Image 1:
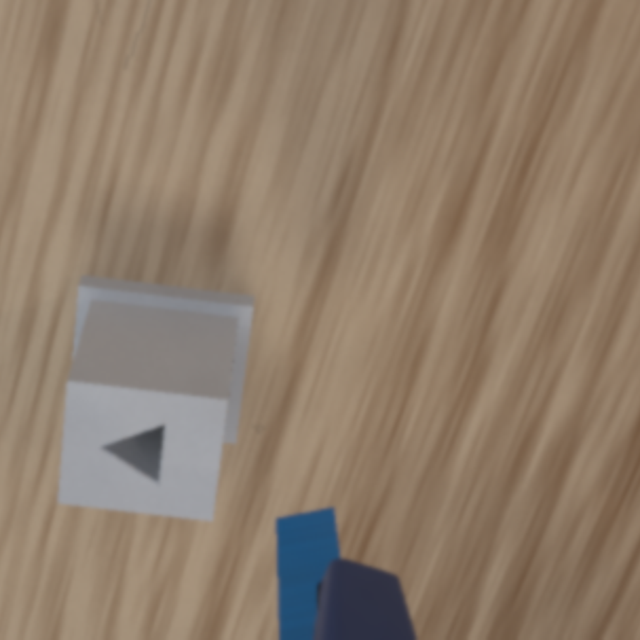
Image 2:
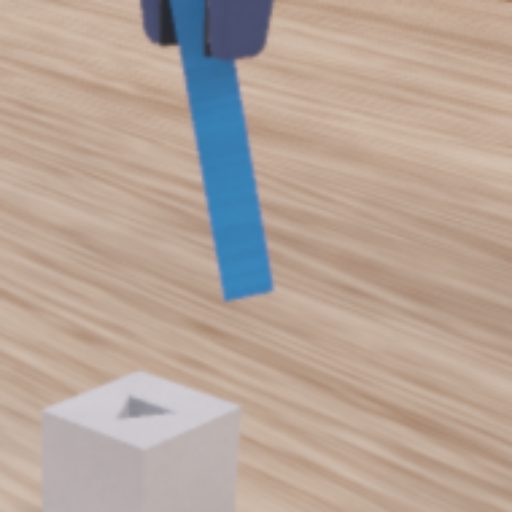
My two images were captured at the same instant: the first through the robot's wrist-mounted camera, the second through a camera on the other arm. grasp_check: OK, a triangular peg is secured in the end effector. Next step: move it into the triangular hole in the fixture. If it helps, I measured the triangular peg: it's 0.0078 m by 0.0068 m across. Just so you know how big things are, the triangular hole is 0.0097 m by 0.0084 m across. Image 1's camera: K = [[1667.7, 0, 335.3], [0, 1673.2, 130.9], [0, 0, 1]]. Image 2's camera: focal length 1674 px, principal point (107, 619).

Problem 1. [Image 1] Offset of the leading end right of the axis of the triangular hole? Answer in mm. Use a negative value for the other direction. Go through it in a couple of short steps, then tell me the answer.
Leading end at (308, 528), triangular hole at (141, 452)
Gap along the axis ≈ 11.7 mm
Pushed straight in, it lands at (310, 475)
Its miss has a component of 170.5 px right
Scale that way ≈ 7.25 px/mm
Offset = 170.5 / 7.25 = 23.5 mm
Answer: 23.5
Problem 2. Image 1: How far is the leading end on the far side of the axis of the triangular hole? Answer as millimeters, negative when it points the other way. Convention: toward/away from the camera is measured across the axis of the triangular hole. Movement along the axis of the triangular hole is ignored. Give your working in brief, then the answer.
Image 1: leading end at (308, 528), triangular hole at (141, 452)
Image 2: leading end at (247, 295), triangular hole at (142, 408)
Let g be the gap along the axis, d the offset away from image 1's camera, and s the offset to the right in image 1
s ≈ 23.5 mm
In image 1 it looks 5.6 mm out along the axis: 0.58 g + 0.81 d - 0.07 s = 5.6
In image 2 it looks 17.6 mm out along the axis: 0.92 g - 0.25 d + 0.29 s = 17.6
Solving: g = 11.8 mm, d = 0.5 mm
Answer: 0.5
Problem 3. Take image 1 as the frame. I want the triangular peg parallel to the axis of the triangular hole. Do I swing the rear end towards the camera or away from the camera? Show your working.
If it were straight, the triangular peg would be seen about 37° from end-on
It's seen about 20° from end-on
Its rear end leans 37 - 20 = 17° towards the camera, so its leading end points away from the camera
Answer: away
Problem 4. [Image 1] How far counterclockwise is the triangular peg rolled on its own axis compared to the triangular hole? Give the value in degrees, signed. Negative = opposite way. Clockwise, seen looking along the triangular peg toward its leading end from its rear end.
-12
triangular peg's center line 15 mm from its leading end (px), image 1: (311, 570)
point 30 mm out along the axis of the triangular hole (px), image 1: (111, 596)
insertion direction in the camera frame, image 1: [0.01, -0.40, 0.91]
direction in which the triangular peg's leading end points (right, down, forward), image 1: [-0.04, -0.11, 0.99]
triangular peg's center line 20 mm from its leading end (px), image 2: (224, 163)
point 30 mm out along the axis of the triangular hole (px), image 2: (147, 208)
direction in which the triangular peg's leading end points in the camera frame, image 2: [0.20, 0.94, 0.29]
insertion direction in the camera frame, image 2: [-0.02, 0.87, 0.50]
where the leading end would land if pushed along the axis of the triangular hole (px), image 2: (243, 367)
